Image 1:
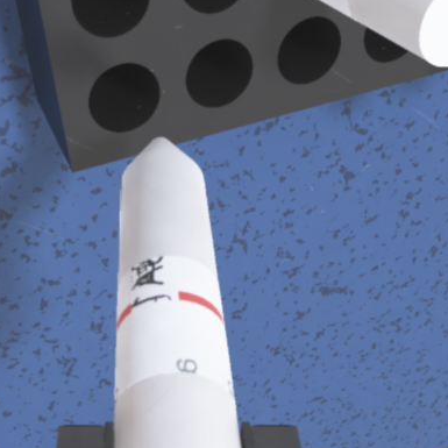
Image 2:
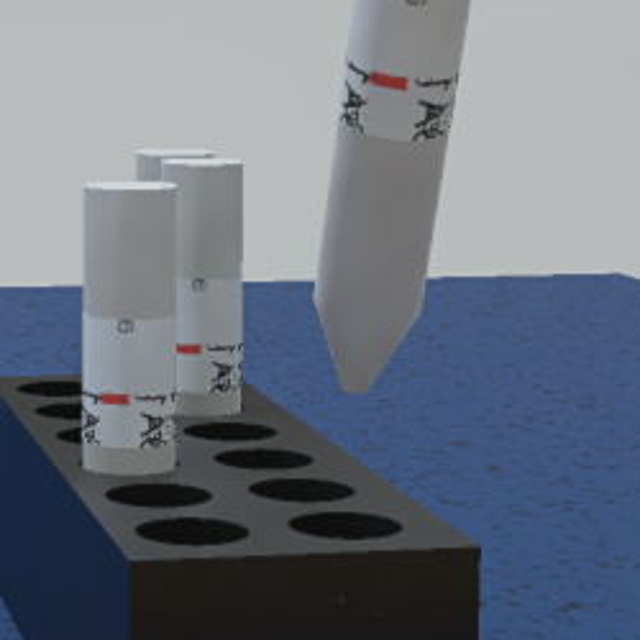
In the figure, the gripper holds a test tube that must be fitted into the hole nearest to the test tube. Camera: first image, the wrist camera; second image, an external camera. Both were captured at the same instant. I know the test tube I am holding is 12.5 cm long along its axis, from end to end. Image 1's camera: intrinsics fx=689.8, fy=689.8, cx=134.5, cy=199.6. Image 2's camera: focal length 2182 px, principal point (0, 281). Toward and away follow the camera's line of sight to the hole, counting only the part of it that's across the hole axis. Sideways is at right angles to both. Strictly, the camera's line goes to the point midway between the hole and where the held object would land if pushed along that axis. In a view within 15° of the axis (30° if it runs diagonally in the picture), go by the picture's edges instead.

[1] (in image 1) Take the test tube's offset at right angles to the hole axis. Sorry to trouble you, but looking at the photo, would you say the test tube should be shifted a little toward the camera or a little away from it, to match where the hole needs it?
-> toward
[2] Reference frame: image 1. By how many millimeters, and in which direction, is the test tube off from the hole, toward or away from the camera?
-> 2.3 mm away from the camera
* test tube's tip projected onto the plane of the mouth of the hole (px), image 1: (129, 102)
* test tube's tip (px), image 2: (354, 387)
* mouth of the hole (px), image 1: (124, 98)
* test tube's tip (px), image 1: (160, 145)
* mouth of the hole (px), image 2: (345, 525)
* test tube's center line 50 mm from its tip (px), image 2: (386, 175)
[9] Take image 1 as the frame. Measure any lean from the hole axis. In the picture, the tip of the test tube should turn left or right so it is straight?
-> left
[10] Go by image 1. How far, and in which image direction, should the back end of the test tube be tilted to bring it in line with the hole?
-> 17.1° to the right
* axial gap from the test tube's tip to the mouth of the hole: 30.3 mm
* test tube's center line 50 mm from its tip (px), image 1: (166, 257)
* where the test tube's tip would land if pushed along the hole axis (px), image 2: (352, 523)
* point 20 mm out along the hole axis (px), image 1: (144, 125)
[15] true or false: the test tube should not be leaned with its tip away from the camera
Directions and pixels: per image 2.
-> true
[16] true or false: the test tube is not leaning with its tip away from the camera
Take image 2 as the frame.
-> false
